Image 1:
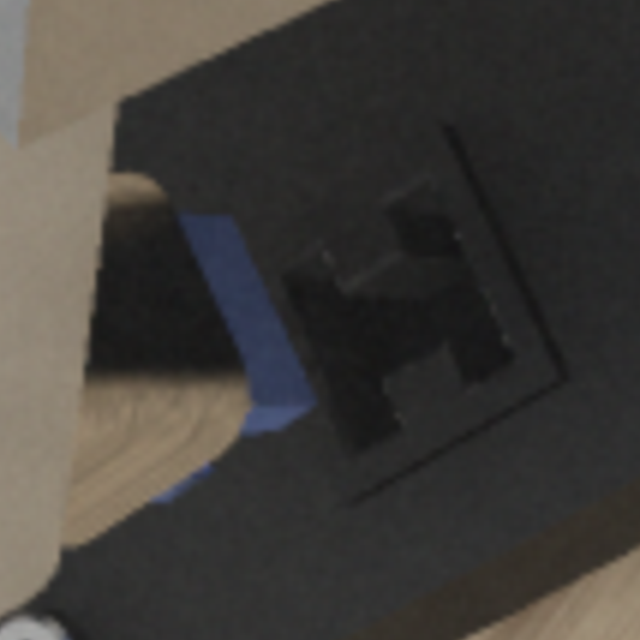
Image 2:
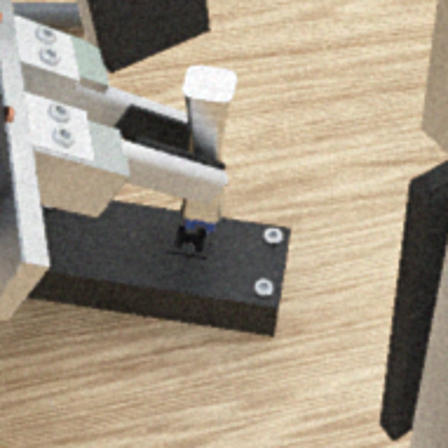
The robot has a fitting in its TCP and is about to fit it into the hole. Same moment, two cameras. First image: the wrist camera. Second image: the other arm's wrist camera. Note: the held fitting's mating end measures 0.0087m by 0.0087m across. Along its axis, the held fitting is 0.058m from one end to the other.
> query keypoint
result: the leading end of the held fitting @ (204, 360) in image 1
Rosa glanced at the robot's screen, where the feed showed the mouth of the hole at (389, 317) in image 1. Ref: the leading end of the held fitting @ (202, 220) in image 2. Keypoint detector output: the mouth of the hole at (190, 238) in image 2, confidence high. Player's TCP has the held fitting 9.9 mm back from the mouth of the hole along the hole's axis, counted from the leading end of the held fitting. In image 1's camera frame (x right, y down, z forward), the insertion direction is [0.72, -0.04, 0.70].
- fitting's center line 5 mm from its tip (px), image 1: (130, 361)
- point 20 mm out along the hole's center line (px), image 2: (190, 198)
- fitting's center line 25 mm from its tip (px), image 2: (205, 166)
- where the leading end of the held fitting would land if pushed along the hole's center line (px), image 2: (201, 239)
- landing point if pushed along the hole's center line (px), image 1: (331, 362)
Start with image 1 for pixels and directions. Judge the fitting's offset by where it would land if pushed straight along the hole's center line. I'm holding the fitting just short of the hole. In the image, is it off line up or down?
down
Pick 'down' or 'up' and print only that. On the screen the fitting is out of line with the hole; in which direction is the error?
down
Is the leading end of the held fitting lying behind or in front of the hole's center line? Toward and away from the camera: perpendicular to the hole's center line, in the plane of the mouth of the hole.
behind
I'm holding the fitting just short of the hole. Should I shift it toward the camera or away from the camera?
I should shift it toward the camera.
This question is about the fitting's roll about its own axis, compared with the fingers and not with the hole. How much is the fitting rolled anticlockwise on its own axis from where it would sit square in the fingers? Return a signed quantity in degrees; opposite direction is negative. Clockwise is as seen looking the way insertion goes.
-22
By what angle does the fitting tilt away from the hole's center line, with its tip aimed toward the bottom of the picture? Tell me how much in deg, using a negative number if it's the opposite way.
-1
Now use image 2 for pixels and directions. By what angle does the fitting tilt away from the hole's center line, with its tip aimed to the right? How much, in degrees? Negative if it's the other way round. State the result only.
-1
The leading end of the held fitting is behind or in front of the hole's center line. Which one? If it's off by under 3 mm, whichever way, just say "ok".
ok
